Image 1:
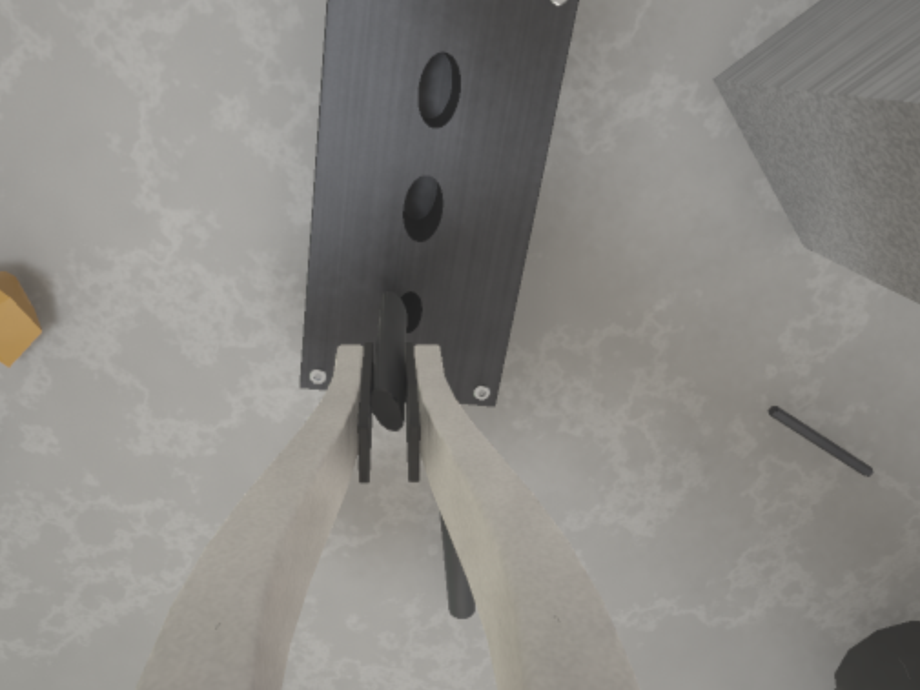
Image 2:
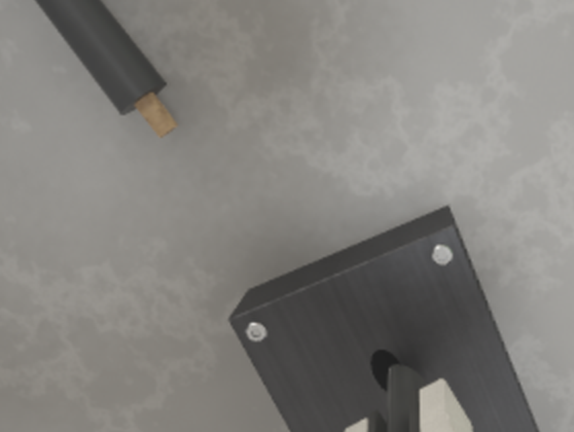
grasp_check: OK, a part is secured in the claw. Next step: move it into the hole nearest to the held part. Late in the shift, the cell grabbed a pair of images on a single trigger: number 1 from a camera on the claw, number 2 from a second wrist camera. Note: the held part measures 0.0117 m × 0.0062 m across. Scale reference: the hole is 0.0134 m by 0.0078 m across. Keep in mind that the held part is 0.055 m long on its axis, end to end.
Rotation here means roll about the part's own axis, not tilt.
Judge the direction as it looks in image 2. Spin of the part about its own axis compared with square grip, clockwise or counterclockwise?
counterclockwise
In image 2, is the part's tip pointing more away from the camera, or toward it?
away
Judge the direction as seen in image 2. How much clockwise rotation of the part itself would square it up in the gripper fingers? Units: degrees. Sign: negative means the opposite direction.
23
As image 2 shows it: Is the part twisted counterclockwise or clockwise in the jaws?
counterclockwise
